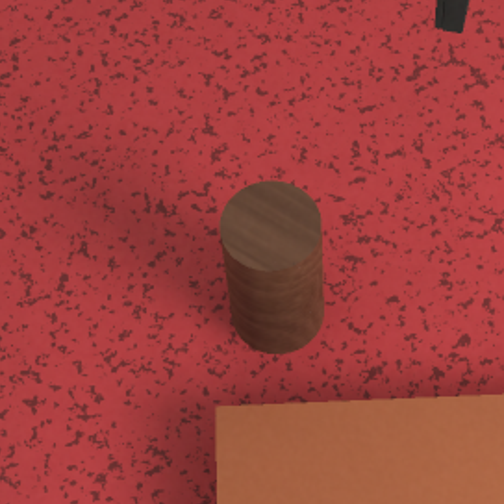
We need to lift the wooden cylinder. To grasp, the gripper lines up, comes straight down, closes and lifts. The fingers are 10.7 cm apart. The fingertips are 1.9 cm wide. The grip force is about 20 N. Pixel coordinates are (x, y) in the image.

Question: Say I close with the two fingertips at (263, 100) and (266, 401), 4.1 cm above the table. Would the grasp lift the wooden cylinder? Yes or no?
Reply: Yes
